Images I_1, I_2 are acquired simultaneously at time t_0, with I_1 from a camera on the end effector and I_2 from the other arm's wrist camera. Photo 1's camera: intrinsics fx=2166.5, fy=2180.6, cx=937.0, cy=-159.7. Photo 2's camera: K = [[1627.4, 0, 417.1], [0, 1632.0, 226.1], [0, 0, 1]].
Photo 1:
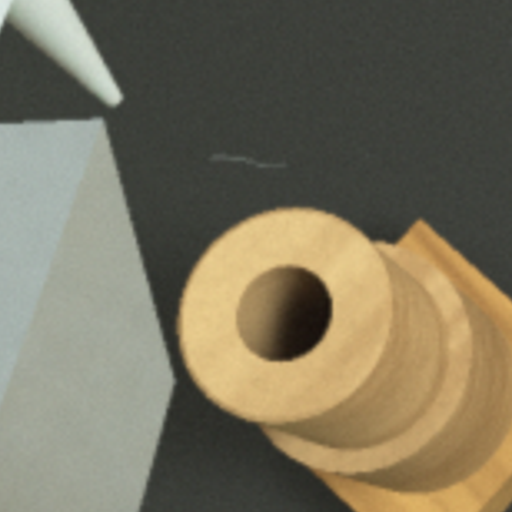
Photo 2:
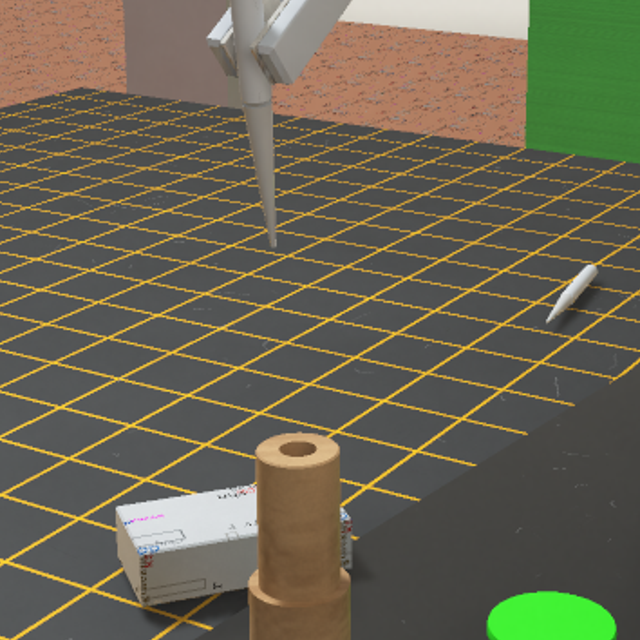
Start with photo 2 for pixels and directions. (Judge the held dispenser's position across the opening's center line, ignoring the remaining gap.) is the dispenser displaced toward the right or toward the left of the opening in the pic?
toward the left
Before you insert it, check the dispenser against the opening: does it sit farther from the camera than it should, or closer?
Closer
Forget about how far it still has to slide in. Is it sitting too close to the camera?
Yes
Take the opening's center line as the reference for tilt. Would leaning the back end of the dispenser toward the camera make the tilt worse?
Yes
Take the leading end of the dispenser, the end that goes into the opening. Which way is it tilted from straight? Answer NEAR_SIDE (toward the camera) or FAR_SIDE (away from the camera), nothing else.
FAR_SIDE
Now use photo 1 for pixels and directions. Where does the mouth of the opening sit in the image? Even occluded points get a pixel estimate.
(284, 313)
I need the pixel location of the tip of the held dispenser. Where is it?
(112, 97)
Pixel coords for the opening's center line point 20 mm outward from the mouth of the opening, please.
(219, 275)
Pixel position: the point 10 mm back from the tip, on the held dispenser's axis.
(60, 34)
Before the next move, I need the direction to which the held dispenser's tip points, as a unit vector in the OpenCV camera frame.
[-0.03, 0.47, 0.88]
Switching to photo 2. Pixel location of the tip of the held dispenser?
(273, 246)
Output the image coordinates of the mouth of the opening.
(297, 448)
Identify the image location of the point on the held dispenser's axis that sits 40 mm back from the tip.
(250, 41)
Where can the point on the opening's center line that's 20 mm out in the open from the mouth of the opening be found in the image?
(296, 354)
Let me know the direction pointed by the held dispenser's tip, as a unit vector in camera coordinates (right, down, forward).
[0.07, 0.92, 0.40]
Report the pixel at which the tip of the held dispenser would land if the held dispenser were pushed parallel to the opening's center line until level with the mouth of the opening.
(277, 462)
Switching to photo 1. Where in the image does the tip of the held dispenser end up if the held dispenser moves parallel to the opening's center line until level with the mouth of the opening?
(278, 221)
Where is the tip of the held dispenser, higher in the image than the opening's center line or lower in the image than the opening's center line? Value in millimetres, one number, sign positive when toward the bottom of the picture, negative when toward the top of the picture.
-7
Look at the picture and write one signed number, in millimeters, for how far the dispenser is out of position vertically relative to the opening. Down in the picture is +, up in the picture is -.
-7 mm
